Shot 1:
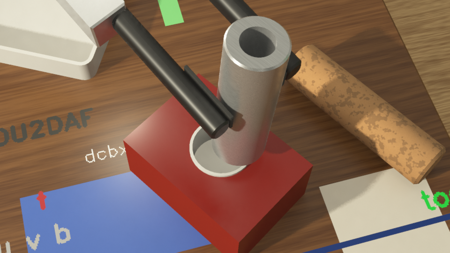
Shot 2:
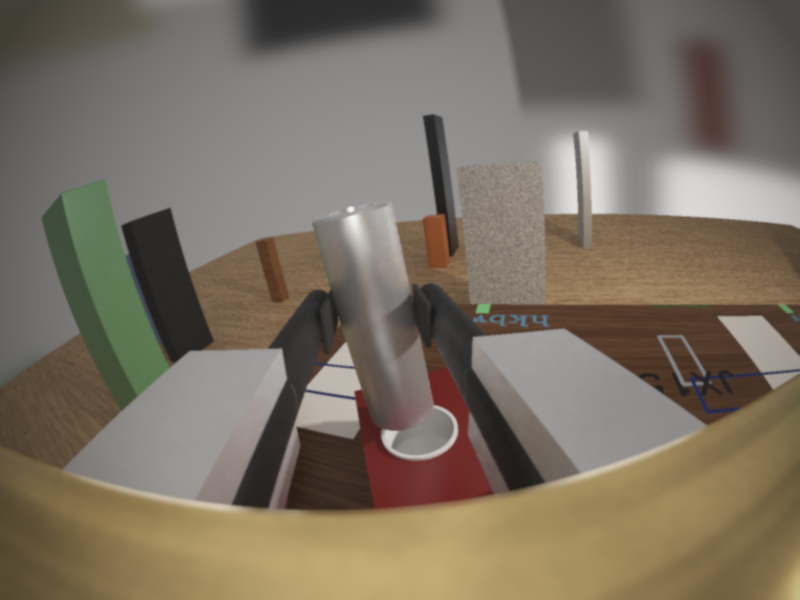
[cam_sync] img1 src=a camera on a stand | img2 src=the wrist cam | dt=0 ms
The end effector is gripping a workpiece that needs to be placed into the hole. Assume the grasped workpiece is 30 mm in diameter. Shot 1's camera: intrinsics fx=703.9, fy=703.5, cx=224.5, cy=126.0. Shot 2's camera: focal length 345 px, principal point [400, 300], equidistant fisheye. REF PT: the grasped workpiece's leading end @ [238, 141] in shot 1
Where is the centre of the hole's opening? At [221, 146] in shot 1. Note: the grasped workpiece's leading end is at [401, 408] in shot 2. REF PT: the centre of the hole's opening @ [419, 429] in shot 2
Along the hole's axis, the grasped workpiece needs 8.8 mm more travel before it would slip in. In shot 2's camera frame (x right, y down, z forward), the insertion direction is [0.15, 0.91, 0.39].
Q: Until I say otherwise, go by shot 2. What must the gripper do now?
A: Swing the workpiece's top 3° right, pivoting on its lower end. Move the workpiece 6.2 mm right and 6.9 mm towards the camera. Then guide it straight in.
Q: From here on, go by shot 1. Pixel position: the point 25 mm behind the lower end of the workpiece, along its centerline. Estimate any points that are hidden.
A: [242, 118]
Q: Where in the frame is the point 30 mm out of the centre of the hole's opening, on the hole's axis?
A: [222, 121]
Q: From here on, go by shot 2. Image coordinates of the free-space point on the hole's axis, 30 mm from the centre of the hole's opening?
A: [410, 379]
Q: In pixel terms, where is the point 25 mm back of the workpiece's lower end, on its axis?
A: [390, 365]
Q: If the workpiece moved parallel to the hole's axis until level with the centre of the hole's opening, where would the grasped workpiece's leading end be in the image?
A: [404, 422]
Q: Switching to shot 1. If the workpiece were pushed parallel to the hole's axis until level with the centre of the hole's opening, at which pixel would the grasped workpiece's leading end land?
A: [237, 148]
